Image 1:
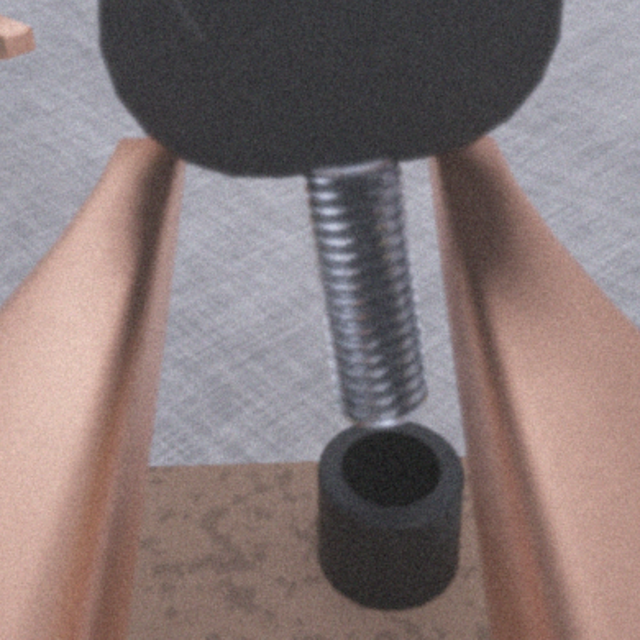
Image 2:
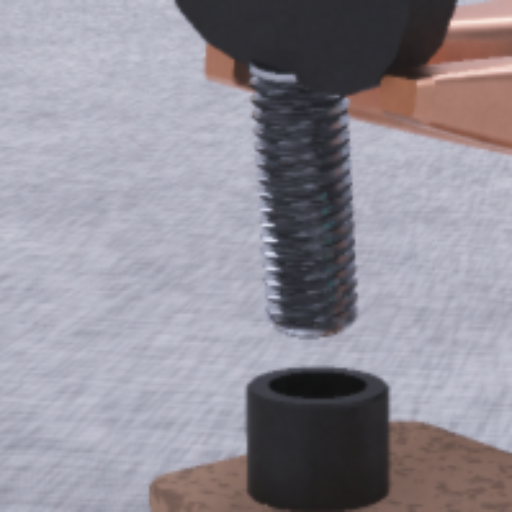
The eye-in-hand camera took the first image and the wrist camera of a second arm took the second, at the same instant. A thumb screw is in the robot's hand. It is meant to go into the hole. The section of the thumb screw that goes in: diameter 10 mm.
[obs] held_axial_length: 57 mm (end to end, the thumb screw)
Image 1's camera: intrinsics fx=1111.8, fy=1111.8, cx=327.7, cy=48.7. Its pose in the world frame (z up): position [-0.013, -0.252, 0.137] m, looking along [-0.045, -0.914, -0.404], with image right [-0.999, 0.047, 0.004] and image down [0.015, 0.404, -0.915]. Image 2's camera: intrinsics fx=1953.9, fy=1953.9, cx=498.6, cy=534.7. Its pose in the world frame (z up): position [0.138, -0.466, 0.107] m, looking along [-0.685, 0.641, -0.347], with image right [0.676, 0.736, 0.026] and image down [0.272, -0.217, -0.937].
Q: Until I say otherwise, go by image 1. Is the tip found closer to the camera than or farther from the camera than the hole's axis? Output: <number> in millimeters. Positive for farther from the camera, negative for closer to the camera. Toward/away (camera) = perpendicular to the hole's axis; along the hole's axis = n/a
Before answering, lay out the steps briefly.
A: Image 1: tip at [382, 402], hole at [391, 467]
Image 2: tip at [312, 319], hole at [317, 384]
Let g be the gap along the axis, d the offset away from image 1's camera, and s the offset to the right in image 1
s ≈ -1.1 mm
In image 1 it looks 6.3 mm out along the axis: 0.71 g + 0.7 d = 6.3
In image 2 it looks 6.9 mm out along the axis: 0.96 g - 0.14 d + 0.24 s = 6.9
Solving: g = 7.6 mm, d = 1.2 mm
Final answer: 1.2
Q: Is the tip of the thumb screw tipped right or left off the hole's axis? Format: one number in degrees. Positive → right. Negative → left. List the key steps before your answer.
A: Tip at [382, 402]
30 mm back along its center line: [347, 132]
If it were straight, that would be at [390, 149]
The difference has a component of 45.2 px left
At about 10.51 px/mm, that's 45.2 / 10.51 = 4.3 mm
Its top leans asin(4.3 / 30) = 8° that way, so its tip points right
Final answer: 8
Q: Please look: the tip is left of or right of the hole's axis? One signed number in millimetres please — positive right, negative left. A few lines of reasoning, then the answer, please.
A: Tip at [382, 402], hole at [391, 467]
Gap along the axis ≈ 7.6 mm
Pushed straight in, it lands at [381, 458]
Its miss has a component of 10.1 px left
Scale that way ≈ 9.42 px/mm
Offset = 10.1 / 9.42 = 1.1 mm
Final answer: -1.1
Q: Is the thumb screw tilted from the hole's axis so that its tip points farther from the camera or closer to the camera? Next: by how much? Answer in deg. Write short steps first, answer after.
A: If it were straight, the thumb screw would be seen about 49° from end-on
It's seen about 57° from end-on
Its top leans 57 - 49 = 8° farther from the camera, so its tip points closer to the camera
Final answer: Closer, 8 degrees
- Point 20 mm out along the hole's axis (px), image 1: [396, 312]
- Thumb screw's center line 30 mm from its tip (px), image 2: [296, 40]
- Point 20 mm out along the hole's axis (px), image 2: [316, 200]
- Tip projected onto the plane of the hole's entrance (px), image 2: [313, 388]
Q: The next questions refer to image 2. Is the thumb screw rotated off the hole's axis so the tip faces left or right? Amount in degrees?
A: Right, 3 degrees
